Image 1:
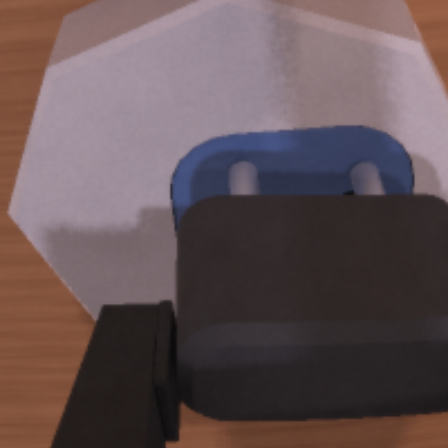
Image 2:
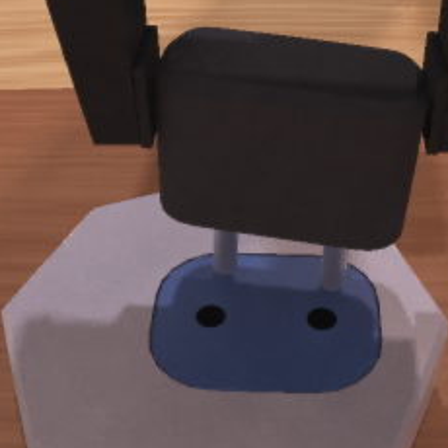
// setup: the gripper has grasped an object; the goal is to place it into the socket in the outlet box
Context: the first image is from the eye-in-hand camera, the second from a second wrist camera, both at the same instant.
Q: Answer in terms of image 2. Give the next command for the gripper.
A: Tilt the object's tail end 2° left, pivoting on its tip. Roll it 8° counterclockwise, as seen from its tail end. Shift the object 2.0 mm left and 8.5 mm closer to the camera. Then slide it straight in.
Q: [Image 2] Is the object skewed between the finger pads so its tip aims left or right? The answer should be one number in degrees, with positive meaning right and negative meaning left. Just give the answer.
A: -2
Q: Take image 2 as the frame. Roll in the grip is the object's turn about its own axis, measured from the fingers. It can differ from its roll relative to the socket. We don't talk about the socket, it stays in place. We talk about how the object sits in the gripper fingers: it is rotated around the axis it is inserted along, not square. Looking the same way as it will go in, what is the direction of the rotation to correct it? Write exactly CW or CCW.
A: CCW
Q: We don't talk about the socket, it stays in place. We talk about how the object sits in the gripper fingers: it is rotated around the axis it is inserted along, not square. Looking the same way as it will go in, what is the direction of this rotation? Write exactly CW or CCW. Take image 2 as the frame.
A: CW
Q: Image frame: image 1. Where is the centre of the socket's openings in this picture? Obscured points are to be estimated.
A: [293, 208]
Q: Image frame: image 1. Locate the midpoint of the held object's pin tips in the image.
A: [303, 171]
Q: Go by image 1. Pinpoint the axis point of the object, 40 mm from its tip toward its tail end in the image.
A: [339, 361]
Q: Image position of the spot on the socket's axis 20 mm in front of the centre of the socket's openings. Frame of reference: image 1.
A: [302, 292]
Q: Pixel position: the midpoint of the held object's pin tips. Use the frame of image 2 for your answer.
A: [278, 275]
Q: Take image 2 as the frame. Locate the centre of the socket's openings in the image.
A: [266, 317]
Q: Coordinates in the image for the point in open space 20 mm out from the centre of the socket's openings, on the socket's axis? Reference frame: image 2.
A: [265, 231]
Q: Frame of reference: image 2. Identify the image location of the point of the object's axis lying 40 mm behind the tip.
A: [291, 83]
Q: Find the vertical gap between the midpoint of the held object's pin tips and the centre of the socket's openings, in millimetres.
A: 1.5 mm
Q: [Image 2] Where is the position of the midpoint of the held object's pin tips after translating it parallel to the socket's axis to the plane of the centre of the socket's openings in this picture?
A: [278, 281]
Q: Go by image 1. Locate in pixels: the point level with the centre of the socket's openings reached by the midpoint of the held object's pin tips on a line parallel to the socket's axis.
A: [303, 165]
